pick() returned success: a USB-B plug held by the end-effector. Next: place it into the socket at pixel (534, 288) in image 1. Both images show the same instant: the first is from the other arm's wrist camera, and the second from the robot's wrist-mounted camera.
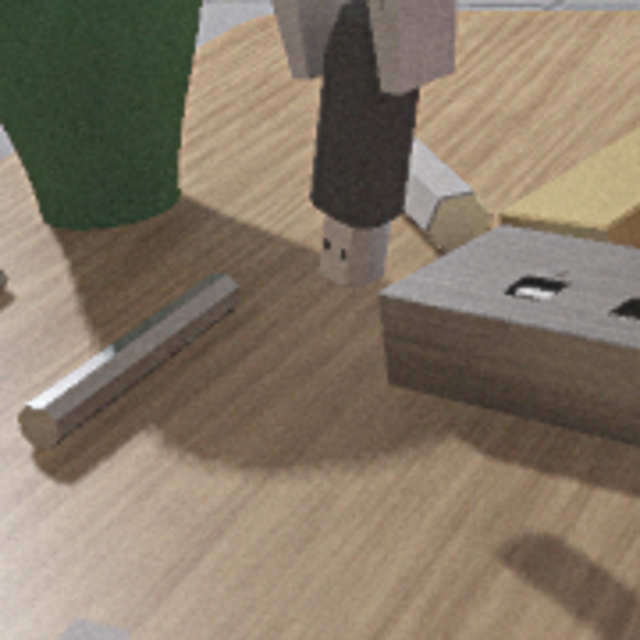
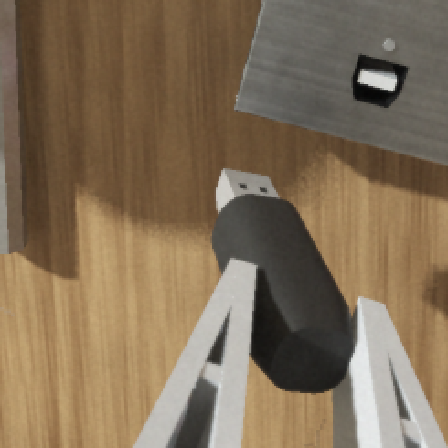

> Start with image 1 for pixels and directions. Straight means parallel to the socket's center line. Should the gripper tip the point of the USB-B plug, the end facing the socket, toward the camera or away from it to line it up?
Toward the camera
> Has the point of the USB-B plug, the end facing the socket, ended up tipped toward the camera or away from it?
Away from it
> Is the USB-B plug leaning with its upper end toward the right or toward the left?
Its upper end is leaning toward the right.
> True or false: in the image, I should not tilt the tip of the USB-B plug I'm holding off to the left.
True
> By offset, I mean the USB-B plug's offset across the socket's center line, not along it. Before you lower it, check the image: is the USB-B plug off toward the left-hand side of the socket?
Yes
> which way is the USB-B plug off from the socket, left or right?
left
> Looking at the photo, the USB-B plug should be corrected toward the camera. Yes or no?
No
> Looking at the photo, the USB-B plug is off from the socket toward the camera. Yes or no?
Yes
